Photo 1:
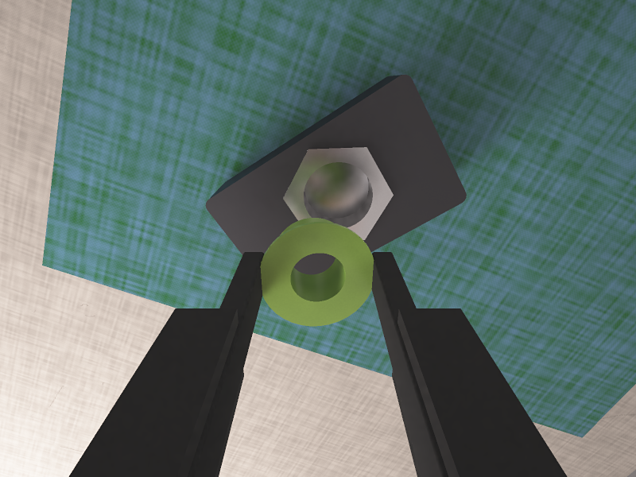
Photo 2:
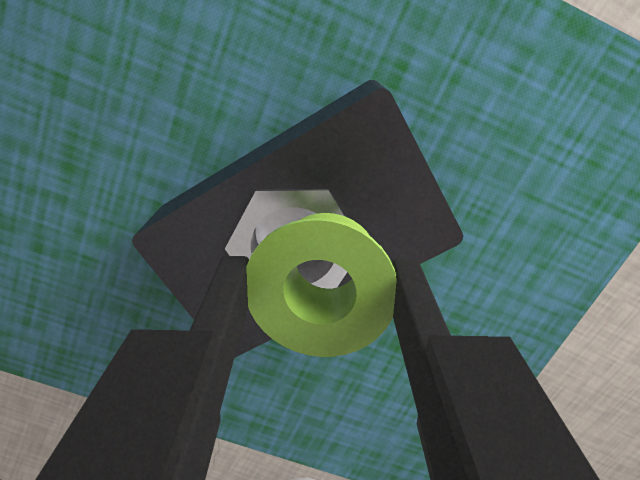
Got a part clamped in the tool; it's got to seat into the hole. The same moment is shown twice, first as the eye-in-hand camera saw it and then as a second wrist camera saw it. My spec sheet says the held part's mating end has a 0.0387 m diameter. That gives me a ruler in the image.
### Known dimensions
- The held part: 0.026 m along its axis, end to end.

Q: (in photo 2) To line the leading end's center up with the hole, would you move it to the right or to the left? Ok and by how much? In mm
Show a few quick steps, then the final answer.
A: Leading end at (327, 260), hole at (293, 248)
Gap along the axis ≈ 45.9 mm
Pushed straight in, it lands at (325, 217)
Its miss has a component of 30.2 px to the right
Scale that way ≈ 2.08 px/mm
Offset = 30.2 / 2.08 = 14.5 mm
=> Left, 14.5 mm
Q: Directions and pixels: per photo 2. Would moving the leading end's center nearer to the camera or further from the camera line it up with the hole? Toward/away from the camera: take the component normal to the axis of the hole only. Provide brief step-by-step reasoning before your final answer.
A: Photo 2: leading end at (327, 260), hole at (293, 248)
Photo 1: leading end at (312, 253), hole at (338, 196)
Let g be the gap along the axis, d the offset away from photo 2's camera, and s the offset to the right in photo 2
s ≈ 14.5 mm
In photo 2 it looks 3.0 mm out along the axis: 0.42 g + 0.91 d - 0.07 s = 3.0
In photo 1 it looks 25.9 mm out along the axis: 0.29 g - 0.93 d - 0.21 s = 25.9
Solving: g = 45.9 mm, d = -16.8 mm
=> Further
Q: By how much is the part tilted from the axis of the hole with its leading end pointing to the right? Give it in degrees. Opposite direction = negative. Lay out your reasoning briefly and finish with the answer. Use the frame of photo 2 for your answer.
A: Leading end at (327, 260)
20 mm back along its center line: (321, 284)
If it were straight, that would be at (327, 285)
The difference has a component of 6.4 px to the left
At about 2.88 px/mm, that's 6.4 / 2.88 = 2.2 mm
Its rear end leans asin(2.2 / 20) = 6° that way, so its leading end points to the right
=> 6
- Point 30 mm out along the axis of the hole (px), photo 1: (341, 213)
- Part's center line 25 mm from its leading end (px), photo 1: (318, 277)
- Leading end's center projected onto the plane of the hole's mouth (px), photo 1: (313, 221)
